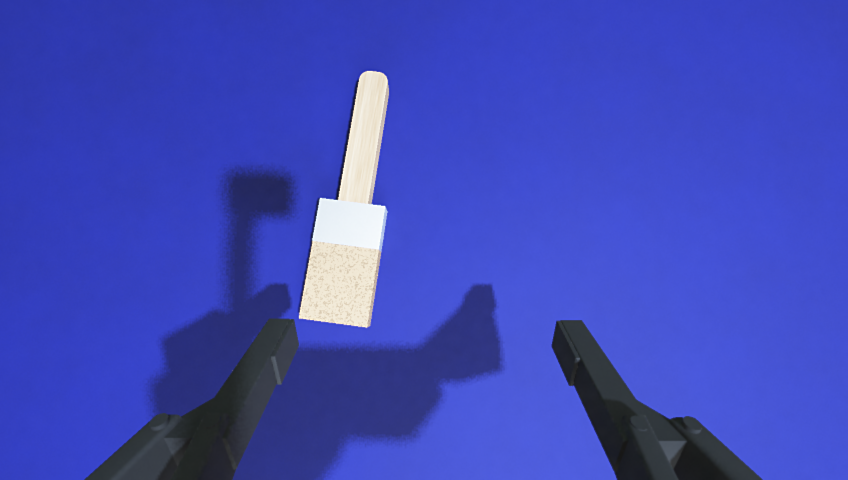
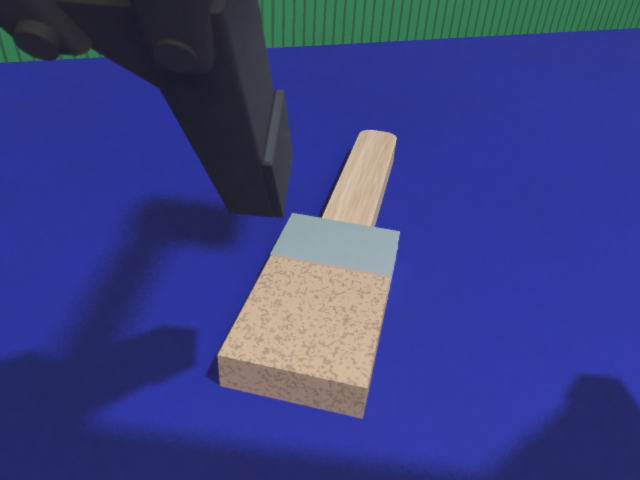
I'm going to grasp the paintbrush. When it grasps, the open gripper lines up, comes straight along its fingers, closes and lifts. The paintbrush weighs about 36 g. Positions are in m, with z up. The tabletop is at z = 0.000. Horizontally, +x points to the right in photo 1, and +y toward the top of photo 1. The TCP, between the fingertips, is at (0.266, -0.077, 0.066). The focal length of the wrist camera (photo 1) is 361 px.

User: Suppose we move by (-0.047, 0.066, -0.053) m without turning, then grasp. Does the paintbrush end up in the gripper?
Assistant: Yes.

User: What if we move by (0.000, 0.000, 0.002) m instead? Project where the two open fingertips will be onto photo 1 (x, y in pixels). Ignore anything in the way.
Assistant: (295, 332) and (555, 333)
